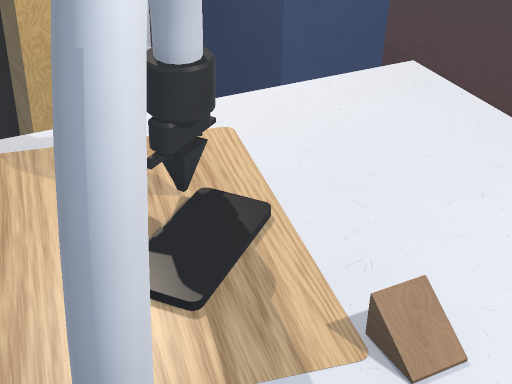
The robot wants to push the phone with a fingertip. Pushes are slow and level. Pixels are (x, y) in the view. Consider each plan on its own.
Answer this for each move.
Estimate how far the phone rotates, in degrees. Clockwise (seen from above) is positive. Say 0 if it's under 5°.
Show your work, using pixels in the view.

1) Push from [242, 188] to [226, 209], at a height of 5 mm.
Center of mass: [200, 242]
The line of the push goes through the center of mass.
That leaves almost no lever to turn it.
Answer: 0

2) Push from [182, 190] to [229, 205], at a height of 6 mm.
Center of mass: [200, 242]
Looking along the push, its line passes 64 mm left of the center of mass.
Pushing on the left turns it clockwise.
Answer: 20

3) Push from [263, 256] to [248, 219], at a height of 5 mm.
Center of mass: [200, 242]
Looking along the push, its line passes 51 mm right of the center of mass.
Pushing on the right turns it counterclockwise.
Answer: -12

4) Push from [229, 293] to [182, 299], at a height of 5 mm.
Center of mass: [200, 242]
Looking along the push, its line passes 74 mm left of the center of mass.
Pushing on the left turns it clockwise.
Answer: 12

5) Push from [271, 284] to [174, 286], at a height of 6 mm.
Center of mass: [200, 242]
Looking along the push, its line passes 62 mm left of the center of mass.
Pushing on the left turns it clockwise.
Answer: 20

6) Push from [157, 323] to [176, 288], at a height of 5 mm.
Center of mass: [200, 242]
Looking along the push, its line passes 1 mm right of the center of mass.
That leaves almost no lever to turn it.
Answer: 0
